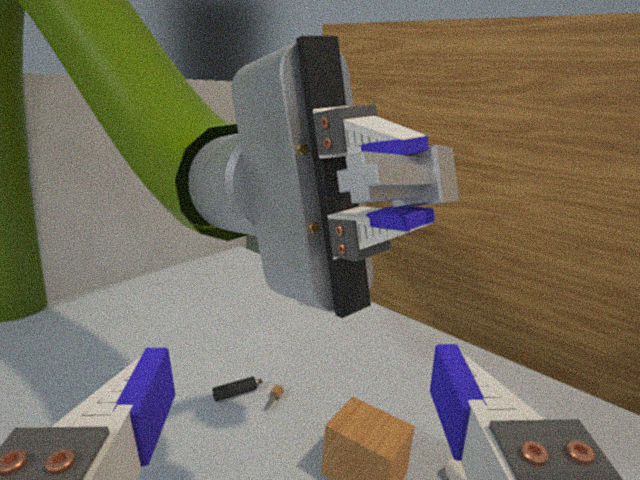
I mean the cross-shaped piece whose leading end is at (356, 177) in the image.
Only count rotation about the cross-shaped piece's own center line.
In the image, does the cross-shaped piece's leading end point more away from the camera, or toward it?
Toward
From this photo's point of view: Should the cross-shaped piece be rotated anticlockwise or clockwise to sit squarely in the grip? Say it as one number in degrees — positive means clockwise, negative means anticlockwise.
7
